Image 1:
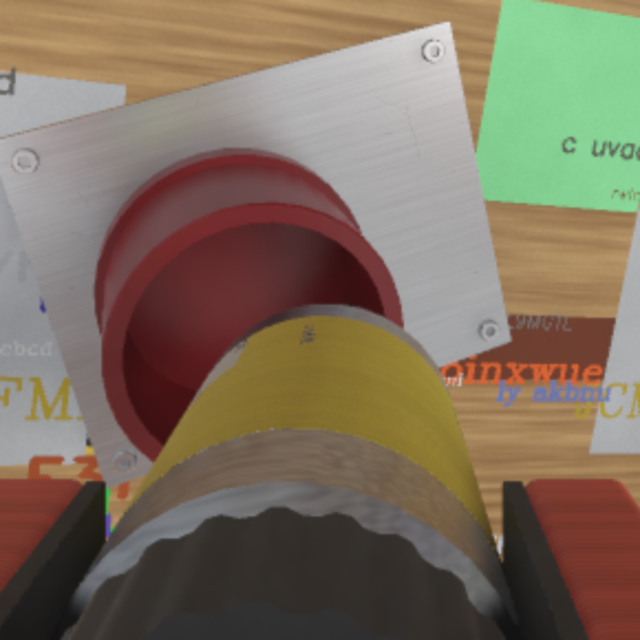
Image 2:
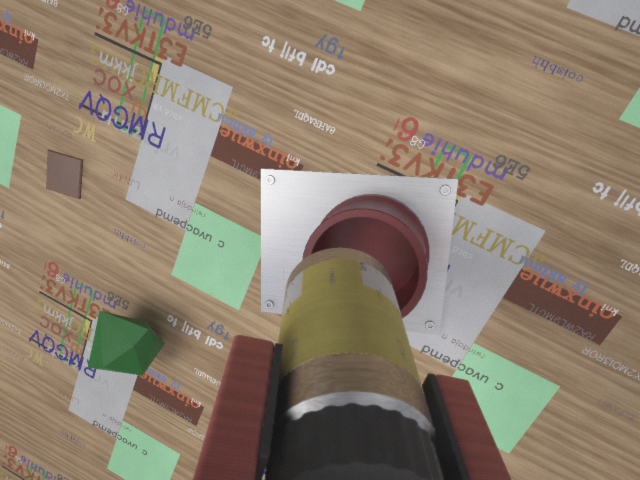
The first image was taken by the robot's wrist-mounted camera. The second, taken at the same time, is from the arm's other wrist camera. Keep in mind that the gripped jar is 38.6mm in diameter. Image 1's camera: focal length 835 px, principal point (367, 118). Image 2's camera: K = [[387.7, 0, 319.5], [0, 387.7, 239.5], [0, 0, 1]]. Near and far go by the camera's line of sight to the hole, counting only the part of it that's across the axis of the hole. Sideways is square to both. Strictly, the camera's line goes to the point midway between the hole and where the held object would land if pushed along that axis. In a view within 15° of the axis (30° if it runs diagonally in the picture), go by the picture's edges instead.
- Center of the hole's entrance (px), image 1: (260, 349)
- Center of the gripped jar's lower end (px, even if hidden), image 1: (326, 429)
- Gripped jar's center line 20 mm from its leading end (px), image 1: (318, 489)
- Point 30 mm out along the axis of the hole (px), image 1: (292, 438)
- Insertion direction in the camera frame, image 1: [-0.28, -0.17, 0.94]
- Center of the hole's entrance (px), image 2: (362, 271)
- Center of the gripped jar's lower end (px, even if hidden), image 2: (338, 291)
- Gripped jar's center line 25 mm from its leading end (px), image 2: (342, 338)
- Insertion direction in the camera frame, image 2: [0.23, -0.22, 0.95]
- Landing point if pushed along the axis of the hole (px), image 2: (350, 267)
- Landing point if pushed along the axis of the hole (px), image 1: (289, 344)

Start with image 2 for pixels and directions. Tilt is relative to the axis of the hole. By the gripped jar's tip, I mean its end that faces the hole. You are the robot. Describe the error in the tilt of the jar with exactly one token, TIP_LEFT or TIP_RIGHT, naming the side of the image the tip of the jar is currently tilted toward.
TIP_LEFT

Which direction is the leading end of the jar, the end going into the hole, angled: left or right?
left

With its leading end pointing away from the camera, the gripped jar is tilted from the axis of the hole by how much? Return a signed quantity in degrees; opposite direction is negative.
-8.7

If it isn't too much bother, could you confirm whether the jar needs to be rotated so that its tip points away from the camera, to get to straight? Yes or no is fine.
Yes

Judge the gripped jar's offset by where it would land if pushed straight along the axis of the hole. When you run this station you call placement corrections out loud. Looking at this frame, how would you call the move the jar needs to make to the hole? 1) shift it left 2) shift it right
2
